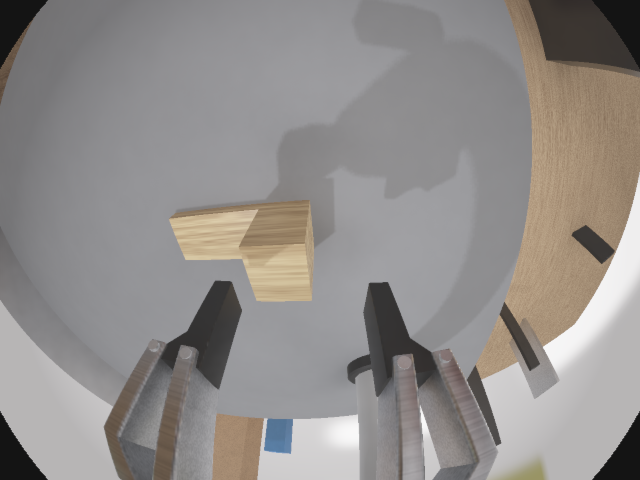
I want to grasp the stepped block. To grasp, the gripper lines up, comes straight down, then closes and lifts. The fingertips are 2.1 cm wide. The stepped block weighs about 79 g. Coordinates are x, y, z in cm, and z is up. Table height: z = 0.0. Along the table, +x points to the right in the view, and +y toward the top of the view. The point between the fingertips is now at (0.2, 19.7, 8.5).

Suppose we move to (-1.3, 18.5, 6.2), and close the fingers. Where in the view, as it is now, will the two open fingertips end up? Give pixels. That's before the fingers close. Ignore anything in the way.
(229, 281) and (330, 283)

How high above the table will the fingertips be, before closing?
6.2 cm

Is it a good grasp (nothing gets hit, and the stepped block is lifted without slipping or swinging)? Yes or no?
No
